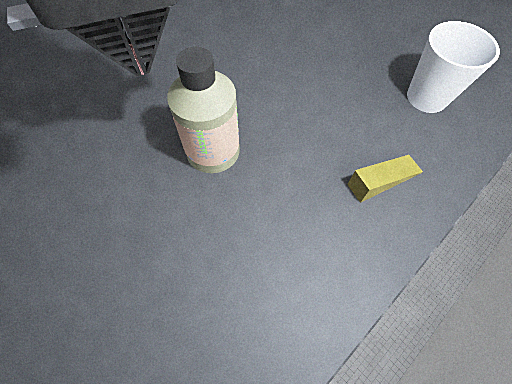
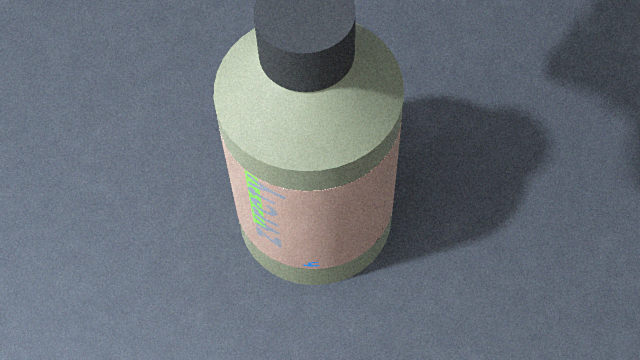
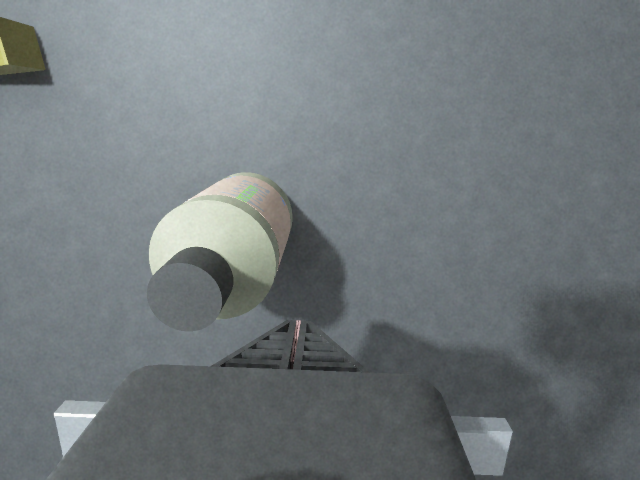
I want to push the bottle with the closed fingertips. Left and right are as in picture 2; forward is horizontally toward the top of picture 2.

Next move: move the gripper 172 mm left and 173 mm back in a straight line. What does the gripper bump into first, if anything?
The bottle
